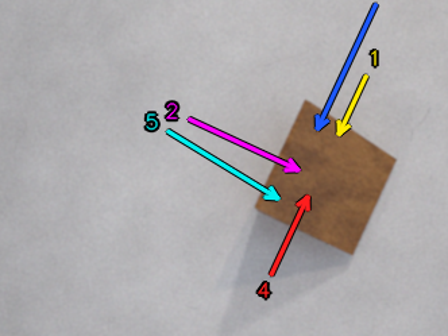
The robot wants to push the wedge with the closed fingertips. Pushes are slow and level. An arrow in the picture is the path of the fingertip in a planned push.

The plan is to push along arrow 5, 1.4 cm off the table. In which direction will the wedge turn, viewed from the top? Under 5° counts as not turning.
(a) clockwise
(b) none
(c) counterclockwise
c
